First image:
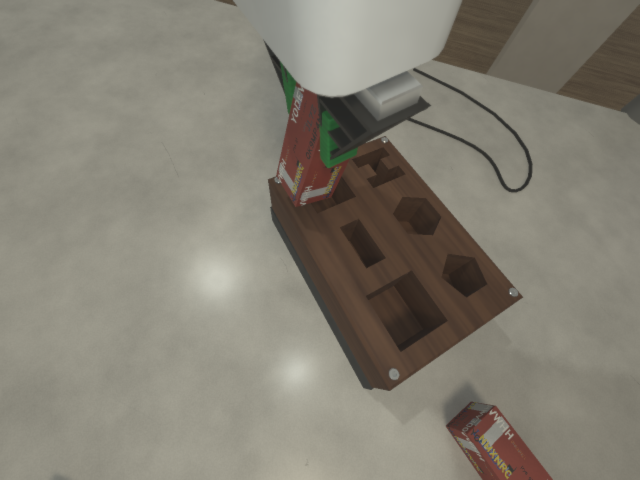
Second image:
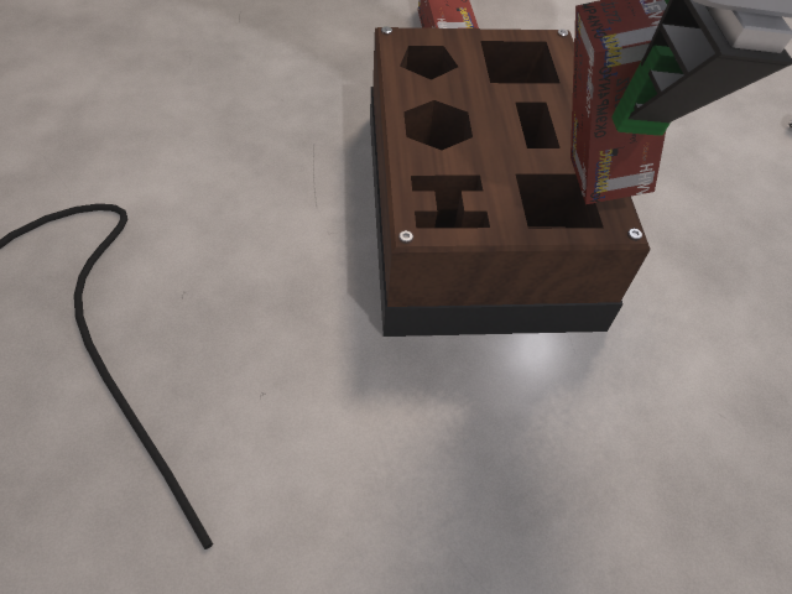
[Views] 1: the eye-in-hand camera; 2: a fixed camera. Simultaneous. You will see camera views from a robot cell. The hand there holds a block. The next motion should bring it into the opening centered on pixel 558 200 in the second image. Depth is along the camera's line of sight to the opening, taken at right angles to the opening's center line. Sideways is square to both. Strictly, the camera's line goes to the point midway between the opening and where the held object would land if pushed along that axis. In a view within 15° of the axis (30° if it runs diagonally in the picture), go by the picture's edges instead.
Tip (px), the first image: (303, 186)
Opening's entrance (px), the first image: (325, 188)
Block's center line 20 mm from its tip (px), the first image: (312, 161)
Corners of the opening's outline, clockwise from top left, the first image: (296, 179), (333, 165), (356, 196), (317, 213)
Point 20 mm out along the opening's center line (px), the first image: (329, 167)
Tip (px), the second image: (611, 174)
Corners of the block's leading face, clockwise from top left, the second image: (570, 158), (635, 145), (654, 192), (585, 205)
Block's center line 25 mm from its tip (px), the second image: (616, 124)
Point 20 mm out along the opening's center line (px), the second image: (572, 162)
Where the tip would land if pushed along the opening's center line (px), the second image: (600, 197)
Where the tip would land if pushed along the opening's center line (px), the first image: (303, 198)
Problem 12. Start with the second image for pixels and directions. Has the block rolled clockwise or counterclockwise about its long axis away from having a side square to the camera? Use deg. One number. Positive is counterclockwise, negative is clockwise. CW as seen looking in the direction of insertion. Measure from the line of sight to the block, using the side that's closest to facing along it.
19
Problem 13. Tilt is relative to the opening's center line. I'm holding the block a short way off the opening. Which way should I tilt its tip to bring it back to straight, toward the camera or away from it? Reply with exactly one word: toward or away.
toward
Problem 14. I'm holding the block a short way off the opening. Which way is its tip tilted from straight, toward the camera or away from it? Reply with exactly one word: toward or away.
away
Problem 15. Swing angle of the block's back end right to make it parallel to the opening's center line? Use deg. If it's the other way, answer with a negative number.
12
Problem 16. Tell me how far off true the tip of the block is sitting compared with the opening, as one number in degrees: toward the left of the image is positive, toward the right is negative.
-12°
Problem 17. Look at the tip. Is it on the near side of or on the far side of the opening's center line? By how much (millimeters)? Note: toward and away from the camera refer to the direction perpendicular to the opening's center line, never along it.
9.2 mm to the far side
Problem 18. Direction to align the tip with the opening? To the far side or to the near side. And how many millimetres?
9.2 mm to the near side
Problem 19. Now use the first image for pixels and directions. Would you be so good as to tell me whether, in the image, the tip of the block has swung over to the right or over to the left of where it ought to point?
It has swung 11° over to the left.
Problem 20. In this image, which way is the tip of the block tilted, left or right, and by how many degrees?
Left, 11 degrees
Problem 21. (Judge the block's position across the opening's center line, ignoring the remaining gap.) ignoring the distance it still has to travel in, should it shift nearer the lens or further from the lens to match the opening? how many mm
further from the lens, 10.7 mm
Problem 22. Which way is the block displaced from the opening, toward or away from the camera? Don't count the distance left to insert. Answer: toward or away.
toward
